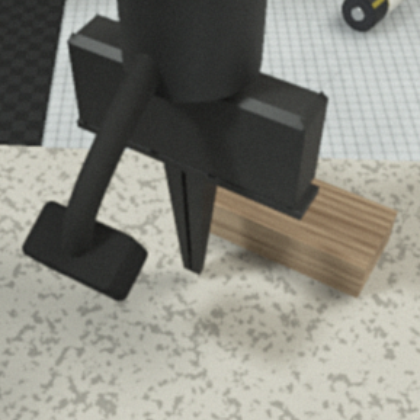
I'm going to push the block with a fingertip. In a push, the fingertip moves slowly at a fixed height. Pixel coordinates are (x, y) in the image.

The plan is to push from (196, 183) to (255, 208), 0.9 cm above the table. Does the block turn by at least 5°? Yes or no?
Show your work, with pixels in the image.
In the image, it goes mostly right.
The center of mass is at (297, 220). Projected to the push's height, it's at (296, 226).
The push's line passes through the center of mass.
Pushing right, through the center of mass, slides it with almost no turn.
Answer: No
